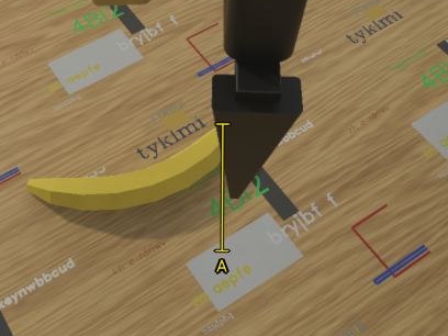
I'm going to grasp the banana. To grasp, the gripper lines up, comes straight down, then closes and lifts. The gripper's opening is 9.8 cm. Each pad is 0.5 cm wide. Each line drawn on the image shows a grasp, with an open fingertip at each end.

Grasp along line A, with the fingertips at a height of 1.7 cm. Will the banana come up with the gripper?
No
